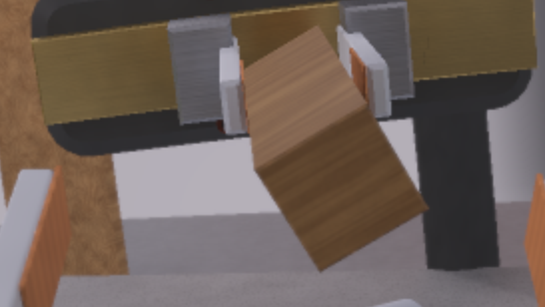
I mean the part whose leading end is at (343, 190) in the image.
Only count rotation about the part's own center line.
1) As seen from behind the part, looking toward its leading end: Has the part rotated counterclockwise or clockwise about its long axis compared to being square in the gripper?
clockwise

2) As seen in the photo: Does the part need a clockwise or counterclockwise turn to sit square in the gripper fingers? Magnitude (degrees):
25° clockwise
